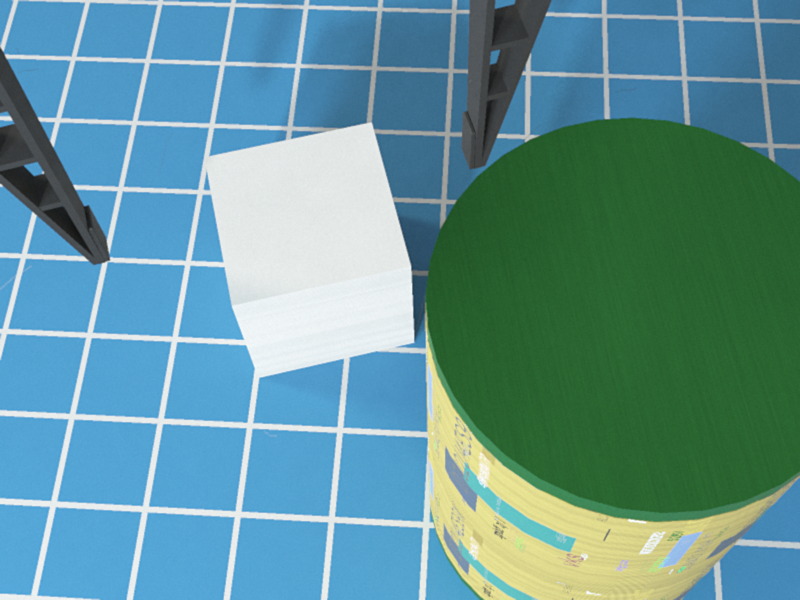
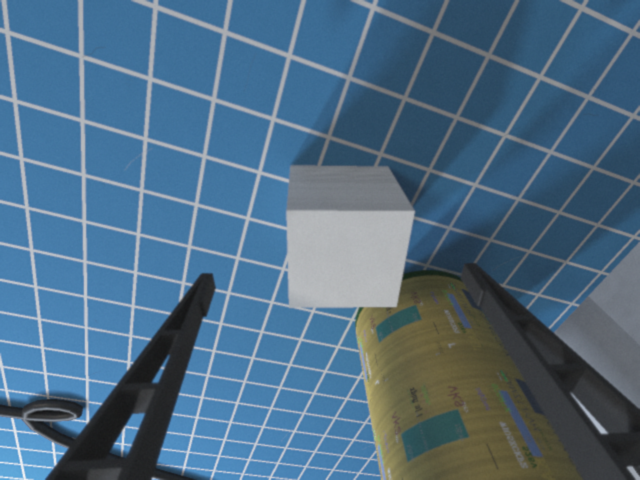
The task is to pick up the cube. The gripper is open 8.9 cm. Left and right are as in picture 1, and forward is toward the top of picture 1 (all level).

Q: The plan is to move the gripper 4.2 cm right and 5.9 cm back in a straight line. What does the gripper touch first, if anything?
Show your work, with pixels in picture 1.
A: Path of the gripper's tip: [289, 203] to [468, 429]
Height above the table: 5.0 cm to 5.0 cm
After 3.4 cm, a finger hits the can at [601, 119].
Answer: The can
